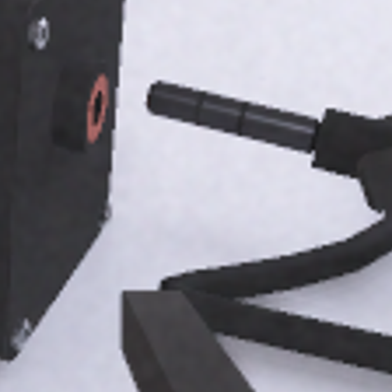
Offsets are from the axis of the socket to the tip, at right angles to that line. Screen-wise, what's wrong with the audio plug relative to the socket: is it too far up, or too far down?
It's too far up on the screen.
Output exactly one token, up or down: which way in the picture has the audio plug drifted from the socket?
up
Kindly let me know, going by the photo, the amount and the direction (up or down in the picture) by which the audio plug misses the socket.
Up, 3.8 mm
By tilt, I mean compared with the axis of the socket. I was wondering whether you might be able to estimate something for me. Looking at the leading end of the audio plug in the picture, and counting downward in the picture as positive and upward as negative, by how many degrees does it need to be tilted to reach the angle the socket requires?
+4°
